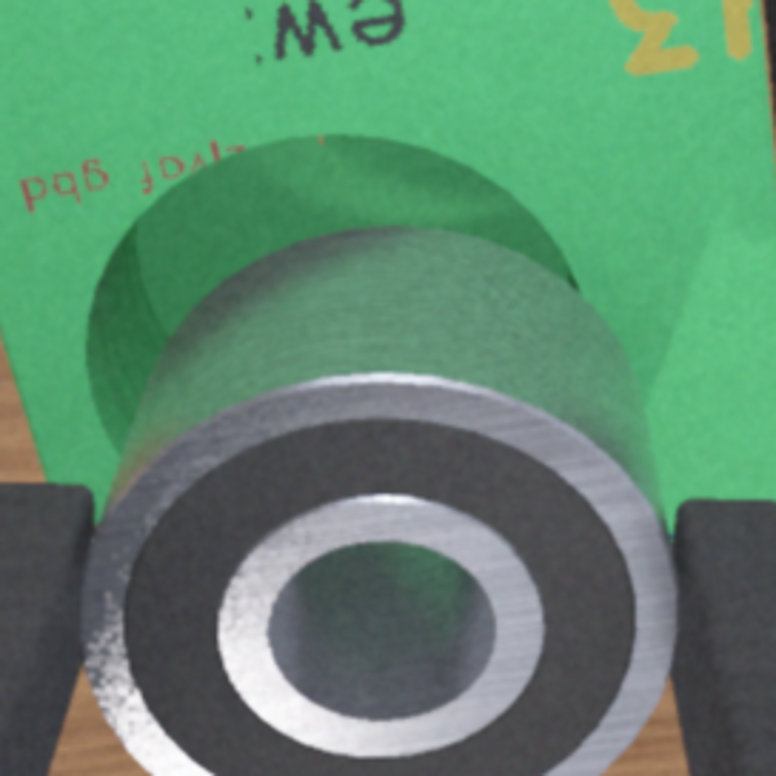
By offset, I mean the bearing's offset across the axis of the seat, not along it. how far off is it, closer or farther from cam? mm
farther, 4.1 mm

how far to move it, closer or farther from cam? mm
closer, 4.1 mm

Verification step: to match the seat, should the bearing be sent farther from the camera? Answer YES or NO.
NO

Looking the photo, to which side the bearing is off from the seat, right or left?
Right

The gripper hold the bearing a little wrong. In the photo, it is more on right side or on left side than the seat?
Right side
